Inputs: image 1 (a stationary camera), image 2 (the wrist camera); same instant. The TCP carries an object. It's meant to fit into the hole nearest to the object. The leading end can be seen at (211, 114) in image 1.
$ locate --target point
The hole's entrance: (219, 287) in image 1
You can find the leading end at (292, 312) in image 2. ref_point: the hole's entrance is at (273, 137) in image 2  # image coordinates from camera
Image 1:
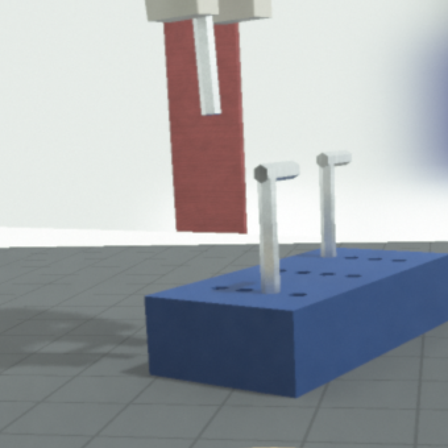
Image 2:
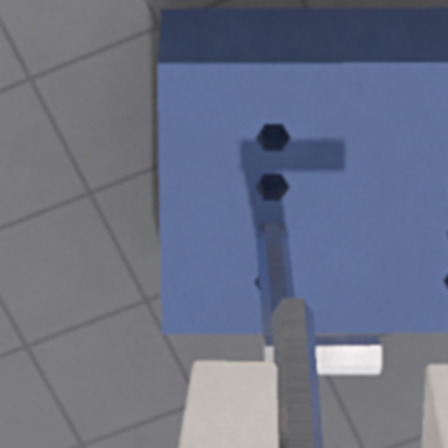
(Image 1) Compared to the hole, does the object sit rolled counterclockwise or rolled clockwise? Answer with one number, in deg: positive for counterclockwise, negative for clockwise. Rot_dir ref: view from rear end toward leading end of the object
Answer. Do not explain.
0
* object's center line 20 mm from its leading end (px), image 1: (203, 32)
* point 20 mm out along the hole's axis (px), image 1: (215, 212)
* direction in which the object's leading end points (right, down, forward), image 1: [0.08, 0.97, 0.23]
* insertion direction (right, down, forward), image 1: [0.04, 0.98, 0.21]
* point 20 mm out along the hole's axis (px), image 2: (280, 206)
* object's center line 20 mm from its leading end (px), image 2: (297, 417)
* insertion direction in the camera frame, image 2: [-0.01, -0.34, 0.94]
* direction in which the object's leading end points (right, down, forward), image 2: [0.02, -0.32, 0.95]
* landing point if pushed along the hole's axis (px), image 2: (274, 138)
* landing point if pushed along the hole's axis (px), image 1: (220, 287)
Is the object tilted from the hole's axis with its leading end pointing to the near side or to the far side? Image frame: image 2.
far side
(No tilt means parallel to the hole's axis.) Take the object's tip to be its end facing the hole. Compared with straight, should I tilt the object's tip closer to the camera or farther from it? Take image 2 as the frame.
Closer to the camera.
